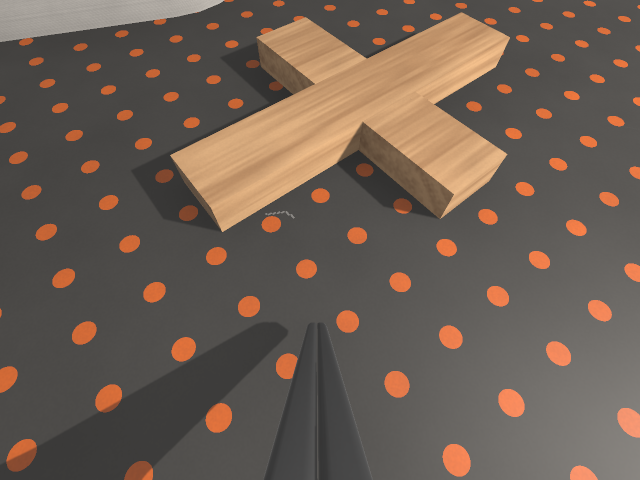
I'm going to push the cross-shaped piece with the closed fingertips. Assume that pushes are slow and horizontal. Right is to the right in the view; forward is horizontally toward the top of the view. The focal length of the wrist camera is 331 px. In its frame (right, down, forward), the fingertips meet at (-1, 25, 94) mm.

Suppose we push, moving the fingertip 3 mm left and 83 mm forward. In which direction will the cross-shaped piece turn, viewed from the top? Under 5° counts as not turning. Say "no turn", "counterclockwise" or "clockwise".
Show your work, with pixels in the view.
The push goes from (316, 327) to (309, 125).
In the view, it goes mostly up.
The center of mass is at (362, 103).
The push's line passes left of the center of mass.
Pushing up, left of the center of mass, turns it clockwise.
Answer: clockwise

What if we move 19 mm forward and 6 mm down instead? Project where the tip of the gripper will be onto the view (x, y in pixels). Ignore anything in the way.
(317, 273)

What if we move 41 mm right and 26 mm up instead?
(508, 294)
